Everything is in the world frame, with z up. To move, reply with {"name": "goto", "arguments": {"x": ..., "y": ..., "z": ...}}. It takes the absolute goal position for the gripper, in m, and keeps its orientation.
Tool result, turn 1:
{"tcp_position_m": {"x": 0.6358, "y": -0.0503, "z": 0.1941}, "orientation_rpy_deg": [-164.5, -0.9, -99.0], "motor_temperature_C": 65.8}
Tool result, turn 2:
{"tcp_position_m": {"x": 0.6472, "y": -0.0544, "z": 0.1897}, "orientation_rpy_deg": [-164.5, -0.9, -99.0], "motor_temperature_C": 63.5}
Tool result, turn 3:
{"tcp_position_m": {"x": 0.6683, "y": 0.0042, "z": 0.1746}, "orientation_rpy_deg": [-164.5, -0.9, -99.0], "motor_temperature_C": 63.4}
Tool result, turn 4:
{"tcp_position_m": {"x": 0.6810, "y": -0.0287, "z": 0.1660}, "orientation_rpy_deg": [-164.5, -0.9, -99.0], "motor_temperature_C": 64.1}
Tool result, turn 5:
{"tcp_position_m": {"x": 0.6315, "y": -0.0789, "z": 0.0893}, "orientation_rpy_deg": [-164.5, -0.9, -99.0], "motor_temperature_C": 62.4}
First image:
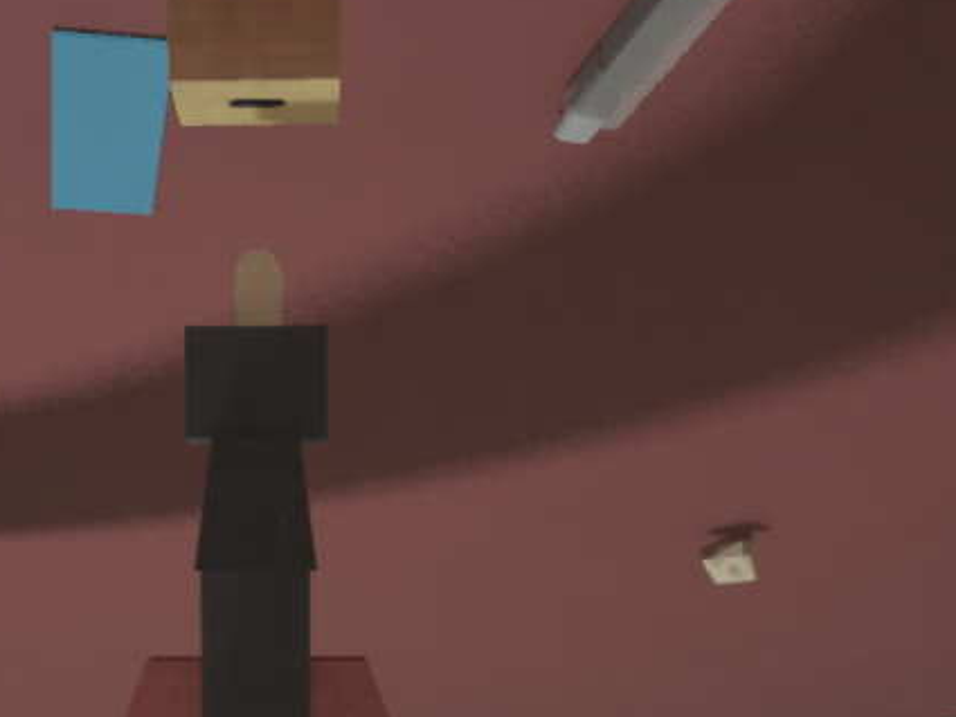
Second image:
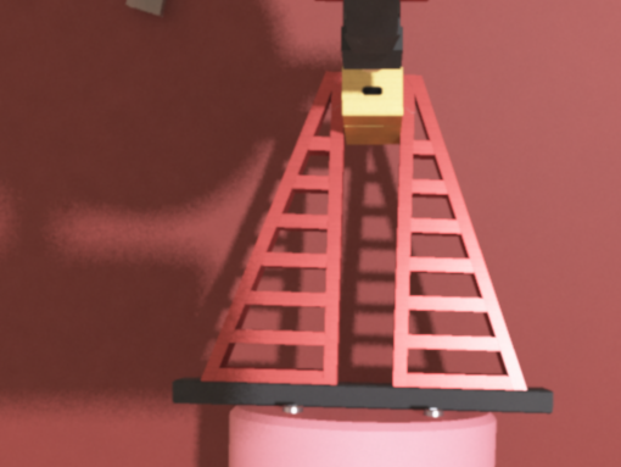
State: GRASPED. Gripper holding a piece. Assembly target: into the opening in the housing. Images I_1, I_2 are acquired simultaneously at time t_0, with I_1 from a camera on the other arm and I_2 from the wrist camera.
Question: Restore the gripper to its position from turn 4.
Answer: {"name": "goto", "arguments": {"x": 0.6810, "y": -0.0287, "z": 0.1660}}
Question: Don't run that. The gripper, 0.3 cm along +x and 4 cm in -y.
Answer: {"name": "goto", "arguments": {"x": 0.6345, "y": -0.1189, "z": 0.0893}}
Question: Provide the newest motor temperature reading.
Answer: 62.4 C
